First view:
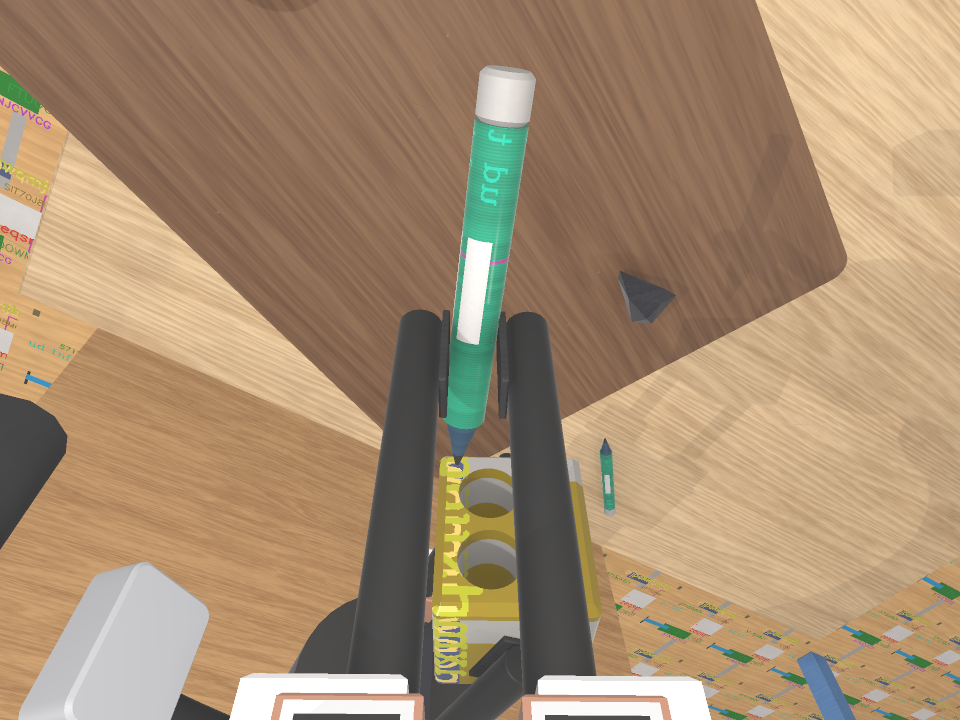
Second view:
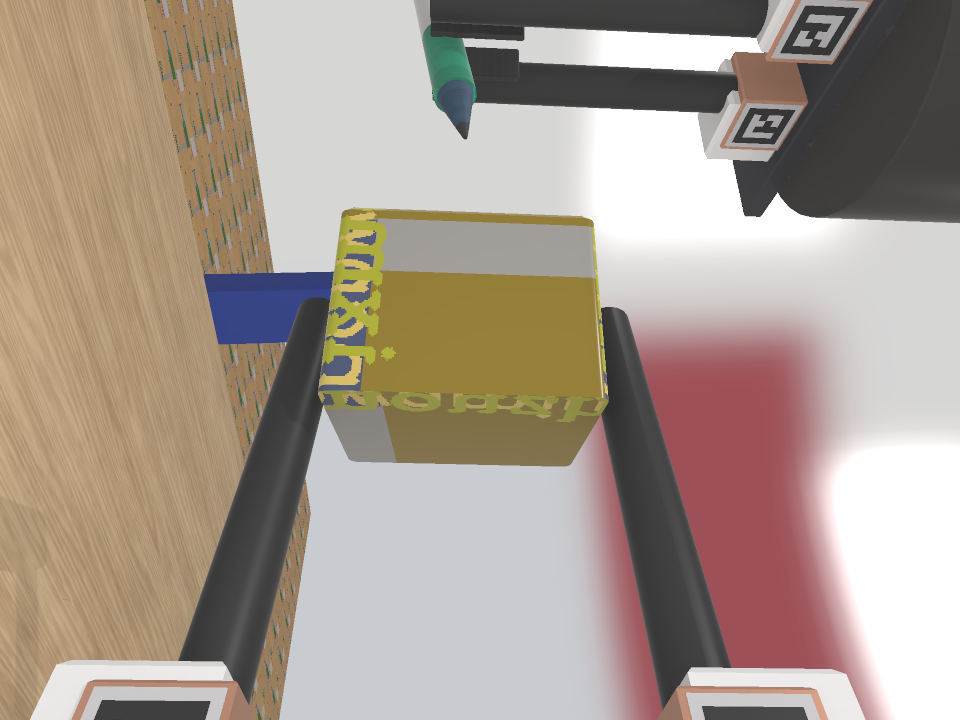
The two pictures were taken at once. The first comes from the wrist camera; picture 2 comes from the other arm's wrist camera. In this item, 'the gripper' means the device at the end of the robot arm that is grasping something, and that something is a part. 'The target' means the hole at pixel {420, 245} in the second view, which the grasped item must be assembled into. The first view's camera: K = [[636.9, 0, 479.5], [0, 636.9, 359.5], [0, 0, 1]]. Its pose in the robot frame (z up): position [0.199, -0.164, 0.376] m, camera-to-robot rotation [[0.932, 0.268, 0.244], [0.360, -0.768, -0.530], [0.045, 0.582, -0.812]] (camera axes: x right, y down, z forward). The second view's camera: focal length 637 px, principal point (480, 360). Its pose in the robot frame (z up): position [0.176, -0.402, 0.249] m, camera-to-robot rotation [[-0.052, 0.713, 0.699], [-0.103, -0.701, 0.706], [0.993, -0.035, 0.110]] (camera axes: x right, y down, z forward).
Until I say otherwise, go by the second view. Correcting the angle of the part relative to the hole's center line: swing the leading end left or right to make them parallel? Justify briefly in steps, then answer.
Leading end at (465, 137)
30 mm back along its center line: (445, 55)
If it were straight, that would be at (467, 44)
The difference has a component of 21.4 px left
At about 4.12 px/mm, that's 21.4 / 4.12 = 5.2 mm
Its rear end leans asin(5.2 / 30) = 10° that way, so its leading end points right
Answer: Left
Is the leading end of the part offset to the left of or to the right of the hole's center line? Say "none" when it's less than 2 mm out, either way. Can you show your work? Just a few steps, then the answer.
Leading end at (465, 137), hole at (420, 245)
Gap along the axis ≈ 23.0 mm
Pushed straight in, it lands at (462, 221)
Its miss has a component of 41.5 px right
Scale that way ≈ 4.75 px/mm
Offset = 41.5 / 4.75 = 8.7 mm
Answer: Right
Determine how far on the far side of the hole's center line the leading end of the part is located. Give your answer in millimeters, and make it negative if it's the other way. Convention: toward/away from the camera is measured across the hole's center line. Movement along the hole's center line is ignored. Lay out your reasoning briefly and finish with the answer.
The second view: leading end at (465, 137), hole at (420, 245)
The first view: leading end at (457, 463), hole at (489, 492)
Let g be the gap along the axis, d the offset away from the second view's camera, and s the offset to the right in the second view
s ≈ 8.7 mm
In the second view it looks 24.2 mm out along the axis: 0.81 g - 0.58 d + 0.02 s = 24.2
In the first view it looks -8.3 mm across the axis (right is positive): 0.99 d + 0.1 s = -8.3
Solving: g = 23.0 mm, d = -9.3 mm
Answer: -9.3
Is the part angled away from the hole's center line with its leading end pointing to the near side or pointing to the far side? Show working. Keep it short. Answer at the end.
Leading end at (465, 137)
30 mm back along its center line: (445, 55)
If it were straight, that would be at (467, 44)
The difference has a component of 10.7 px to the far side
At about 3.59 px/mm, that's 10.7 / 3.59 = 3.0 mm
Its rear end leans asin(3.0 / 30) = 6° that way, so its leading end points to the near side
Answer: Near side
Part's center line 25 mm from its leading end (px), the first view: (468, 378)
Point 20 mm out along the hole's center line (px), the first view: (492, 444)
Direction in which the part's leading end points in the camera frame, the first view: [-0.12, 0.86, 0.50]
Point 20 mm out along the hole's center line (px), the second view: (424, 174)
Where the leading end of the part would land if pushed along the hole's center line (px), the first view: (456, 519)
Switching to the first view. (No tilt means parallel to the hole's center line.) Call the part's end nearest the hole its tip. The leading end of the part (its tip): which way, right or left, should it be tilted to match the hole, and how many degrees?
Right, 5°
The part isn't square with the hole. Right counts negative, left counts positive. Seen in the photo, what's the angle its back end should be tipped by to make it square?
5°
